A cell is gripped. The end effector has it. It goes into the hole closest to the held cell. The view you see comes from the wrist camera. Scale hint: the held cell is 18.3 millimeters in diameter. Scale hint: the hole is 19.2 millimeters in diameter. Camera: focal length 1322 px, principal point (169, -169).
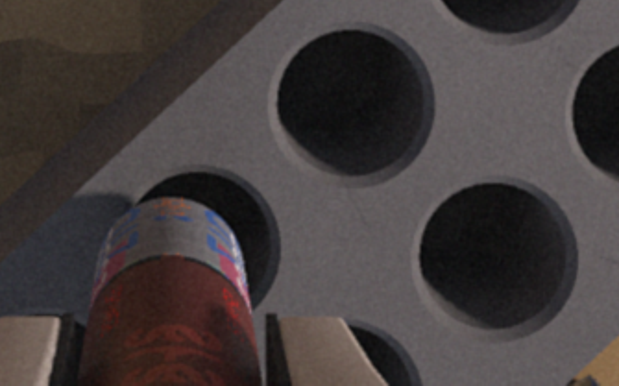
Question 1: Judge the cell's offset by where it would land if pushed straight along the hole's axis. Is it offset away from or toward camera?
Away
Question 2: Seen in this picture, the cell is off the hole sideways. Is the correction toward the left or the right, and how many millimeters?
Toward the right, 3.6 mm
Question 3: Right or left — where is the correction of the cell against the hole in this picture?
Right
